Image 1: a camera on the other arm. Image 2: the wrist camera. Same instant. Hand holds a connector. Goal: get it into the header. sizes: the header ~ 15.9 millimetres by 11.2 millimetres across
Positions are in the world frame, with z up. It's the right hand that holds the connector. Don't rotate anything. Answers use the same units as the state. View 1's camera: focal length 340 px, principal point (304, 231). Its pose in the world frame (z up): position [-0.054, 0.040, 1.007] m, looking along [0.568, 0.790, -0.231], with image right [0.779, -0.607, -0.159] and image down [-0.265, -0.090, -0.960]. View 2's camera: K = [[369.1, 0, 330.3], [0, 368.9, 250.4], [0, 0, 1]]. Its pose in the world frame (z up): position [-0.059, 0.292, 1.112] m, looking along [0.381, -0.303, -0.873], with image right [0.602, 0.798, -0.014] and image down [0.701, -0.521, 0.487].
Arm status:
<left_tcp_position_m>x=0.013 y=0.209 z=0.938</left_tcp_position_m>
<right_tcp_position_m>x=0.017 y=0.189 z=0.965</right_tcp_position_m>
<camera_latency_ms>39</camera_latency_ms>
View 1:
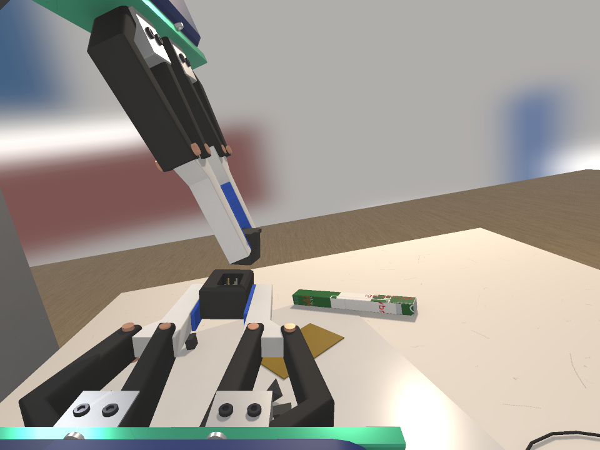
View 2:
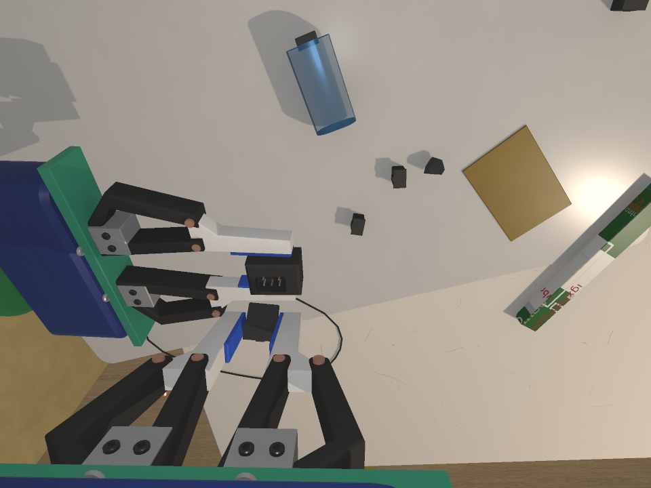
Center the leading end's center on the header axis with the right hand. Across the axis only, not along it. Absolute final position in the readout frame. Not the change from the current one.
x=0.012 y=0.196 z=0.966
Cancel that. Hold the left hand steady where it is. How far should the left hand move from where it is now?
x=0.000 y=0.000 z=0.000
